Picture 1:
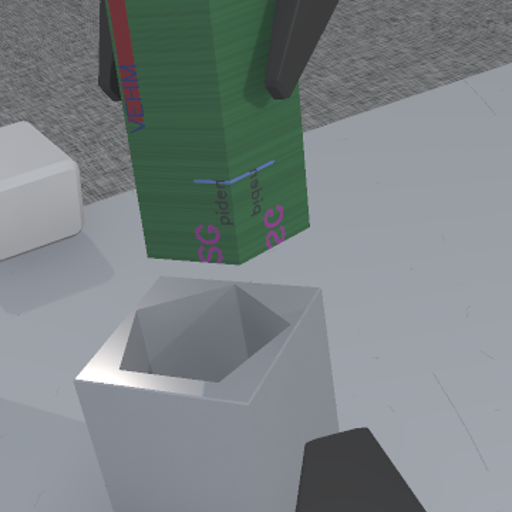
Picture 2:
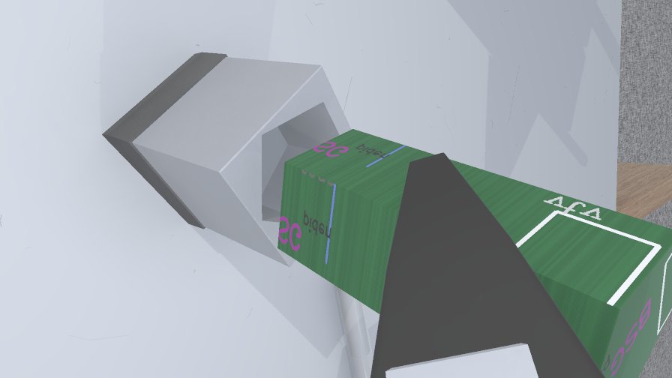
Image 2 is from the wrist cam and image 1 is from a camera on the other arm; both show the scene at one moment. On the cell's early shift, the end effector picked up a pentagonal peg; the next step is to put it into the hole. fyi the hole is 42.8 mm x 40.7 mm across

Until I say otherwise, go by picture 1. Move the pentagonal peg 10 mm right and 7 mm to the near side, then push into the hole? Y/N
No. That move goes the wrong way. Swing the pentagonal peg's back end 3.2 degrees left and 5.6 degrees to the near side, pivoting on its tip. Move the pentagonal peg 10 mm left and 7 mm to the near side. Then slide it straight in.
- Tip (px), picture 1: [224, 233]
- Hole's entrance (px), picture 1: [199, 332]
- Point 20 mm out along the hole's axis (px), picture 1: [184, 262]
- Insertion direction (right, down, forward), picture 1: [0.22, 0.79, 0.57]
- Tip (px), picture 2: [328, 197]
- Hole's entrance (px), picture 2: [306, 169]
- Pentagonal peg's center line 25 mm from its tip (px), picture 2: [395, 229]
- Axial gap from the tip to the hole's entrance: 22 mm
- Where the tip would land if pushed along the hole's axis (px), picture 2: [277, 181]
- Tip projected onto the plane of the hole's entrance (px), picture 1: [238, 310]

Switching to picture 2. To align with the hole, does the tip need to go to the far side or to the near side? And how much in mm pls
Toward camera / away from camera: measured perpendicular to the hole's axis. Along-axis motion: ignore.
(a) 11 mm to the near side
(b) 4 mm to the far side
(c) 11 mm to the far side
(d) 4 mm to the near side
c

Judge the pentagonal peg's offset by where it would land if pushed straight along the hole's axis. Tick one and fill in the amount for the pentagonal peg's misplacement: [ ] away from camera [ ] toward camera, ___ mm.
Toward camera, 11 mm
